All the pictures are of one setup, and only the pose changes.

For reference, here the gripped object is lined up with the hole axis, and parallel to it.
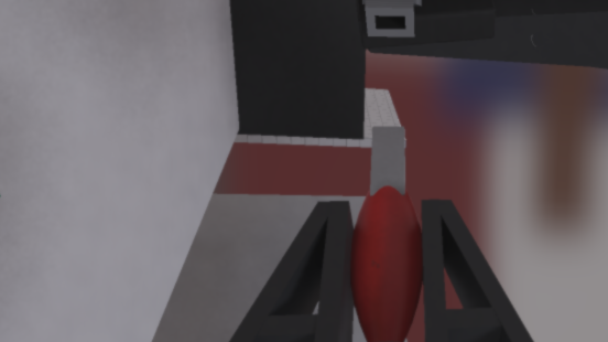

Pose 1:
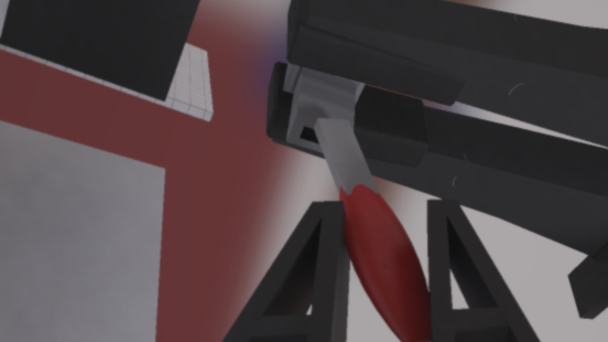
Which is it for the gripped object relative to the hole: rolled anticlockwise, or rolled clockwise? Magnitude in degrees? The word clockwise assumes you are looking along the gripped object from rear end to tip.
1° anticlockwise
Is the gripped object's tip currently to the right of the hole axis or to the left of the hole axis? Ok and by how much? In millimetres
1.3 mm right
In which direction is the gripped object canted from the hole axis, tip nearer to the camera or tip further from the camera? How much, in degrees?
4° nearer
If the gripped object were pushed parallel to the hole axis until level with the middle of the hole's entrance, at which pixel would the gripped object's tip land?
(331, 117)

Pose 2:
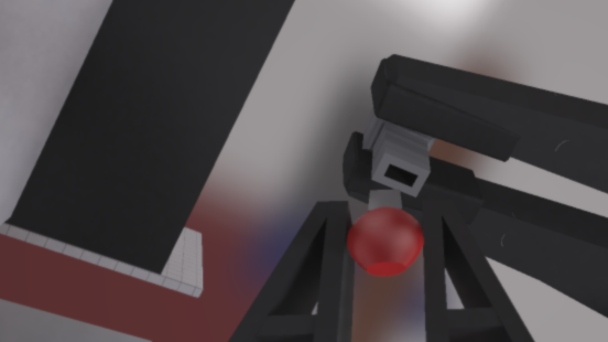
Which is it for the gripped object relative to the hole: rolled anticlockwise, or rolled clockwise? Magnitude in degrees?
27° anticlockwise
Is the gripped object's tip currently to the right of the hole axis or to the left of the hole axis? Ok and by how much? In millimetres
2.6 mm left
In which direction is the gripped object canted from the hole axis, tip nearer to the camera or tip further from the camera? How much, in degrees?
19° further
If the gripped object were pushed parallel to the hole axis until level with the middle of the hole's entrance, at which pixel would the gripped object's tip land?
(385, 172)

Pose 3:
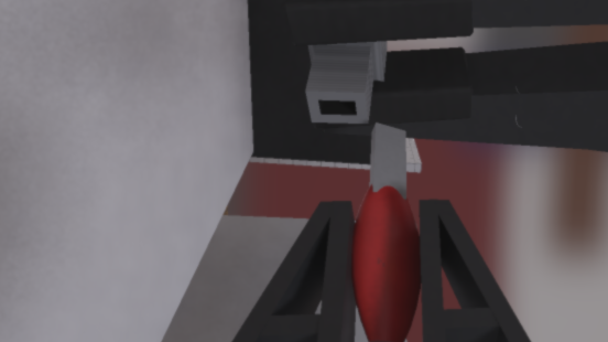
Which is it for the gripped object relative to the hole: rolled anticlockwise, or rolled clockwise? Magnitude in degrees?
21° clockwise
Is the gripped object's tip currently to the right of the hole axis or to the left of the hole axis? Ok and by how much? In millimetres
7.7 mm right
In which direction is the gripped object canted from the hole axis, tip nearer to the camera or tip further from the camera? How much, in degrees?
1° nearer
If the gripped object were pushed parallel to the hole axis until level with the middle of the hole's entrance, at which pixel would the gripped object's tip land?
(389, 123)

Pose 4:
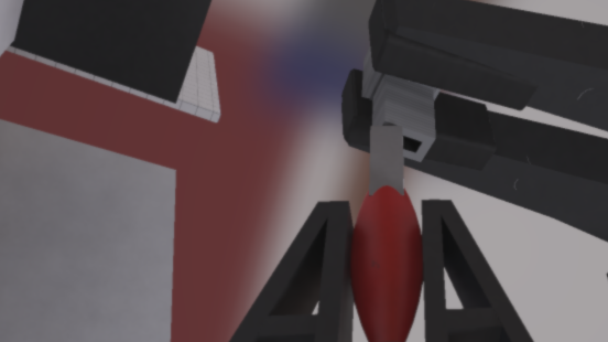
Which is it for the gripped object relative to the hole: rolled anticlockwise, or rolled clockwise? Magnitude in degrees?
25° anticlockwise
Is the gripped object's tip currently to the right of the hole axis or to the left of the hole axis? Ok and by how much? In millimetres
2.5 mm left
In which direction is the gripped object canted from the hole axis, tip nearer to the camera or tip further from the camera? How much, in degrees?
0°
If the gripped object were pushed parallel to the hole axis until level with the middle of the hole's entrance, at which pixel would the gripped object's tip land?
(386, 126)

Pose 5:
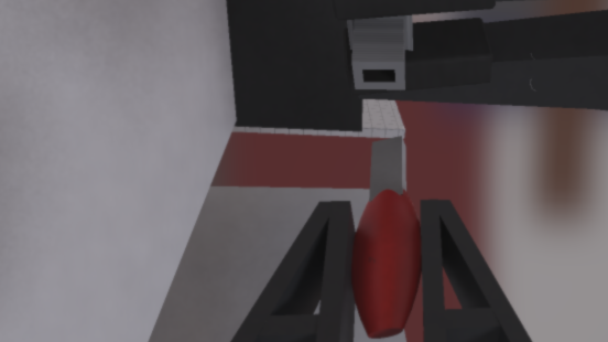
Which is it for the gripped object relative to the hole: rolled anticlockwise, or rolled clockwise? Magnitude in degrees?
14° anticlockwise
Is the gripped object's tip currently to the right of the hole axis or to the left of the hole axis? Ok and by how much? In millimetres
1.8 mm right
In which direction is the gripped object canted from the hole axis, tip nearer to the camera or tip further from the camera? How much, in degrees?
9° further
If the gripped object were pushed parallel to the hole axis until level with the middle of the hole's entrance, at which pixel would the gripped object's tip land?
(389, 79)

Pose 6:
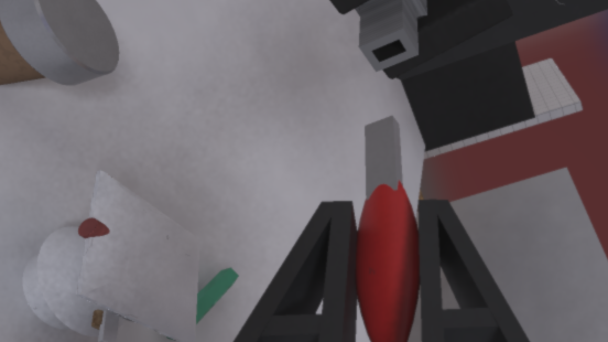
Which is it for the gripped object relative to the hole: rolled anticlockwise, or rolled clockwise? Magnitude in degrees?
1° clockwise
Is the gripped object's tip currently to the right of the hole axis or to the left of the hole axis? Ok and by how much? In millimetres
1.1 mm left
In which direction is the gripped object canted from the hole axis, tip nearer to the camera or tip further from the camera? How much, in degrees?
3° nearer
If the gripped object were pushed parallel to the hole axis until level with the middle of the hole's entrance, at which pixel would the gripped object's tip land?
(382, 41)

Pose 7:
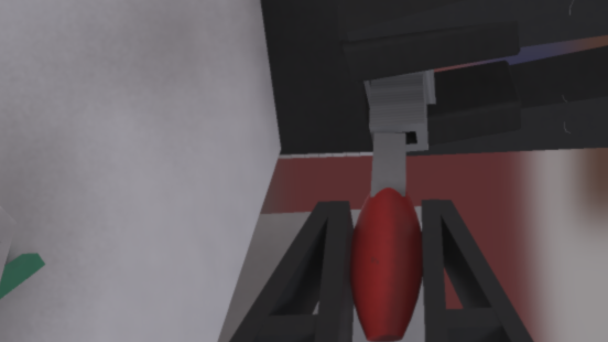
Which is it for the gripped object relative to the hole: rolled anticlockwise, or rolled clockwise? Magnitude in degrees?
6° clockwise
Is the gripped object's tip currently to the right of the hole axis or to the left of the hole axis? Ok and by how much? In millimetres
1.4 mm left
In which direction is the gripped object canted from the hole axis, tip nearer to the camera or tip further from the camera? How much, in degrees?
4° further
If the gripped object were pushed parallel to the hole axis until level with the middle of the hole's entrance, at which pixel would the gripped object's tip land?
(390, 132)
